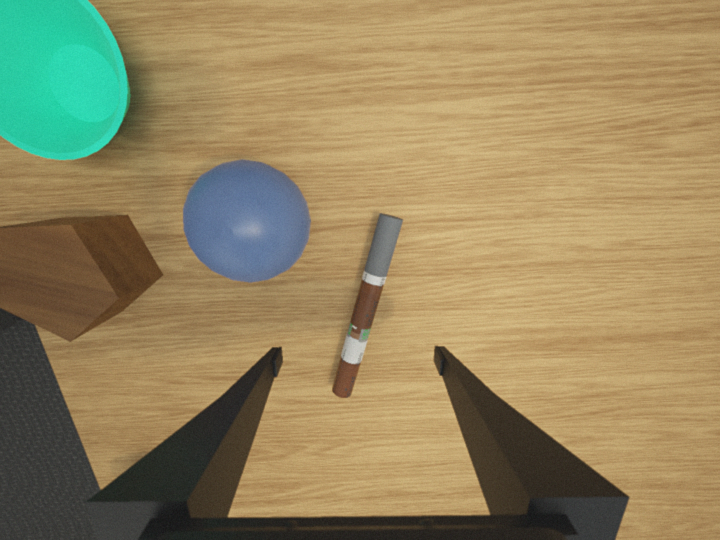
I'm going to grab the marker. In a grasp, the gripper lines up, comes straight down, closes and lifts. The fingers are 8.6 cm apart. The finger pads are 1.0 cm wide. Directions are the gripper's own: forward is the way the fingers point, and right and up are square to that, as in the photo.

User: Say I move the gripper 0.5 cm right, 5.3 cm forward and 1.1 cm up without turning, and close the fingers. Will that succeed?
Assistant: Yes.
